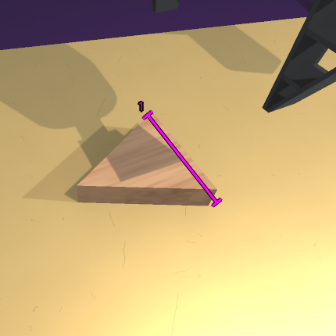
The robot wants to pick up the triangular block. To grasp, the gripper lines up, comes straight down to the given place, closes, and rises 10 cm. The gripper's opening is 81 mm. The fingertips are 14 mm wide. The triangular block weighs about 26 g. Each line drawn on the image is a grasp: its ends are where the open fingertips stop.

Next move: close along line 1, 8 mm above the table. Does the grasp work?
Yes
